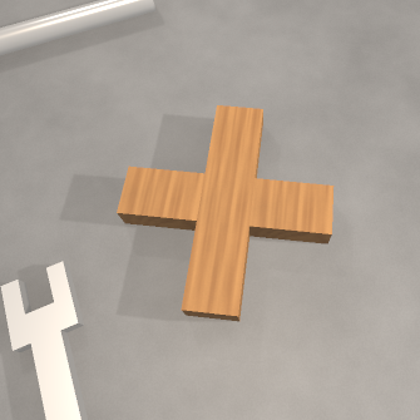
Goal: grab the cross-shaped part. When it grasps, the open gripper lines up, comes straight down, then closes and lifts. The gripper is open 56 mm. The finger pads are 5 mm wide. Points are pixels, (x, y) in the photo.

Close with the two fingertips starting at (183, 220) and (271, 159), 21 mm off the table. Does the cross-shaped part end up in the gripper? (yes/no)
no
